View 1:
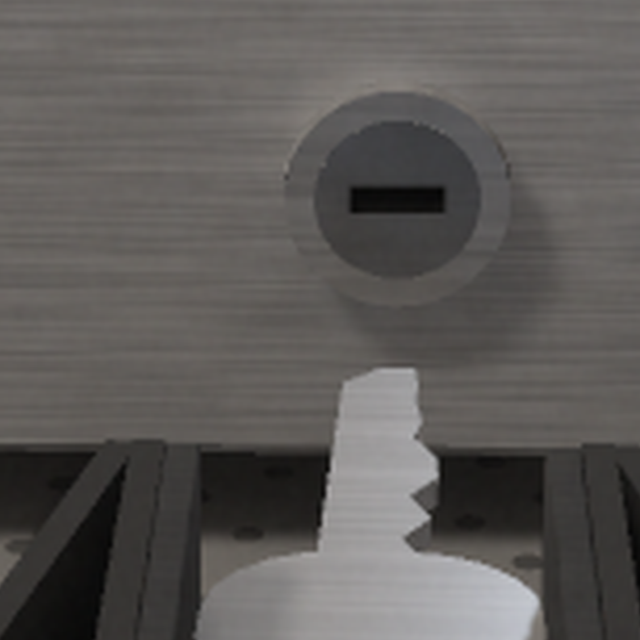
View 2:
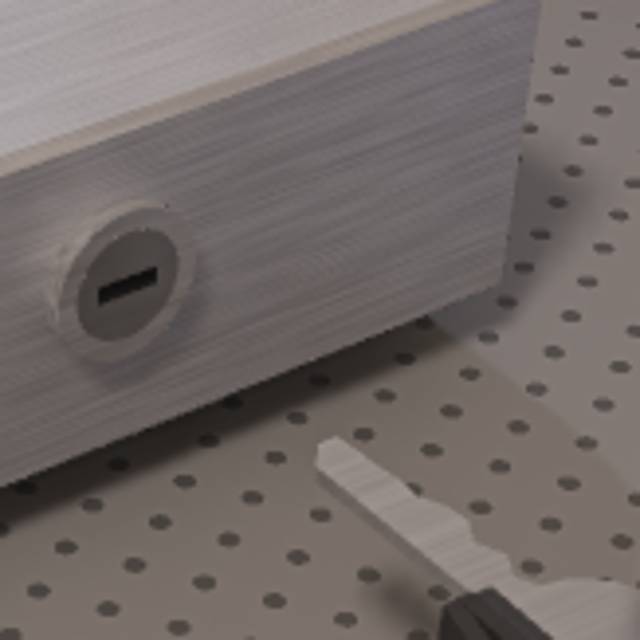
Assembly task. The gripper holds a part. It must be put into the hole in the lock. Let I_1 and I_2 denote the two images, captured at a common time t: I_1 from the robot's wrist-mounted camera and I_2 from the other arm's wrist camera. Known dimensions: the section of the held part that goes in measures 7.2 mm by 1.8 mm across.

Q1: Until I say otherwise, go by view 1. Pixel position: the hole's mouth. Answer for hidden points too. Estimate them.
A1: (397, 199)
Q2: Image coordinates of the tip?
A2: (398, 380)
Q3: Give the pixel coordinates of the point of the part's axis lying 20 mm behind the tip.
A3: (386, 498)
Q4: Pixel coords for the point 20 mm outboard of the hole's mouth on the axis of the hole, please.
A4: (398, 299)
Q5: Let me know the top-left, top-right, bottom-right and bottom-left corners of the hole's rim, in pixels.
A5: (349, 185), (446, 186), (445, 214), (348, 213)
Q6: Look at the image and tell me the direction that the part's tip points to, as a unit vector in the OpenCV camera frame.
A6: [0.03, -0.15, 0.99]
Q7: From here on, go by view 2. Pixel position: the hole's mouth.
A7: (127, 285)
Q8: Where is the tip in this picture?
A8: (327, 447)
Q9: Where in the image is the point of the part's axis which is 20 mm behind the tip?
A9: (450, 547)
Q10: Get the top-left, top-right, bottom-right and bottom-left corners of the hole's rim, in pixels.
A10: (98, 287), (157, 265), (156, 283), (98, 305)
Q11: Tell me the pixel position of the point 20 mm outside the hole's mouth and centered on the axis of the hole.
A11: (239, 377)
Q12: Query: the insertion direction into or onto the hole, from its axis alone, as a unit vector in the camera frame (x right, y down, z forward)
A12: [-0.55, -0.60, 0.57]
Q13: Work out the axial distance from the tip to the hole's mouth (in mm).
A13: 34.6
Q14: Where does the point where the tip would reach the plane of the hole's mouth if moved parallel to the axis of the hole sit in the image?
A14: (127, 283)
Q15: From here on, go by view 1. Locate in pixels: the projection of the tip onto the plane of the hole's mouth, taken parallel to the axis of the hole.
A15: (397, 197)
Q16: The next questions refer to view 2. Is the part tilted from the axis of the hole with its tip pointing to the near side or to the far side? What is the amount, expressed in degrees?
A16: 4 deg to the far side
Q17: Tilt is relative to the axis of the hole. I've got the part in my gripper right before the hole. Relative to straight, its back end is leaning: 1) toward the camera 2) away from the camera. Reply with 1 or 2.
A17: 1
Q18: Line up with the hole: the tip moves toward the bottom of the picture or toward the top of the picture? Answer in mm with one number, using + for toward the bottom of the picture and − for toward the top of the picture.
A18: 0.1
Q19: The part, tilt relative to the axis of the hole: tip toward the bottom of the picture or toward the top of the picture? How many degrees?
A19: 0 deg
